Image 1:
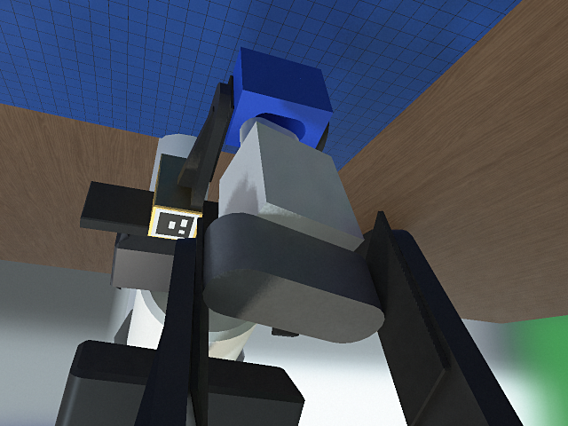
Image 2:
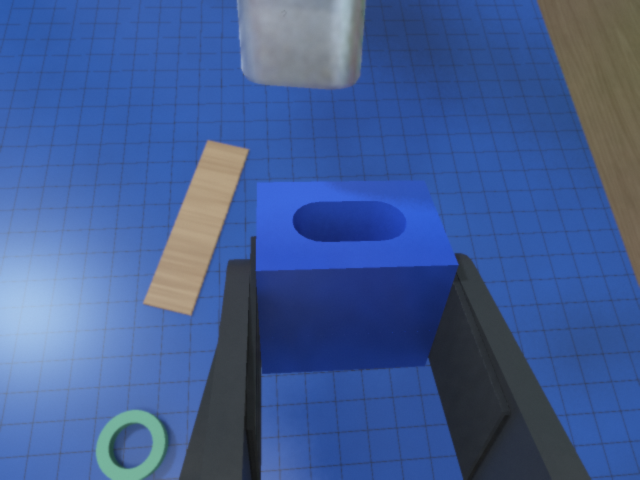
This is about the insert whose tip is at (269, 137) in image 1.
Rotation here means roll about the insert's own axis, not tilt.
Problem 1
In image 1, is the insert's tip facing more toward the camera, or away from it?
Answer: away
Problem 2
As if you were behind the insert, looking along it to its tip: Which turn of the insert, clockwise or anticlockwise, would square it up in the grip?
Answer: anticlockwise
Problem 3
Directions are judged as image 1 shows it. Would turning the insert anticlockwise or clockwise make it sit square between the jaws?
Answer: anticlockwise
